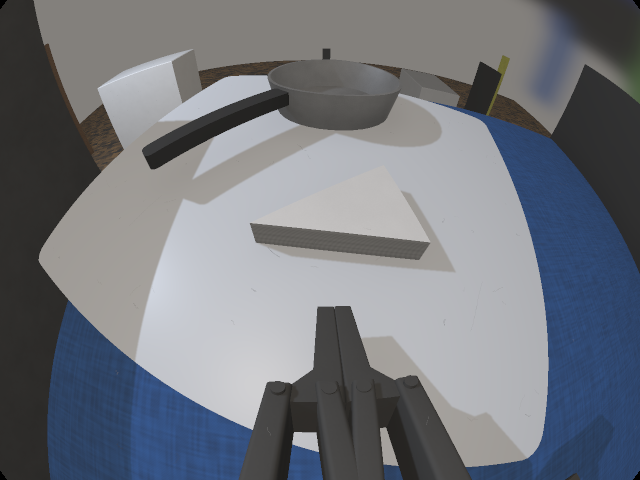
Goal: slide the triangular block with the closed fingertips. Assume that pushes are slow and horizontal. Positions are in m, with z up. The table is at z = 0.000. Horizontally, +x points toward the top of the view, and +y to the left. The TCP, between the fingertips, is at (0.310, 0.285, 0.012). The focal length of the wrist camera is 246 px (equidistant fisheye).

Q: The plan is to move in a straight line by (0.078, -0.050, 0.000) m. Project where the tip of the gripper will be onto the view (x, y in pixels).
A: (403, 207)

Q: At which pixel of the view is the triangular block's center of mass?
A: (356, 215)

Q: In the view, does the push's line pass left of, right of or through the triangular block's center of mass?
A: Right of it

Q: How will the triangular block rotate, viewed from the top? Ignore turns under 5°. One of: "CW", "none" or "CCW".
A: CCW

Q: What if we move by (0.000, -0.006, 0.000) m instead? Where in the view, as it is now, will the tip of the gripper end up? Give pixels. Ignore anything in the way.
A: (345, 324)
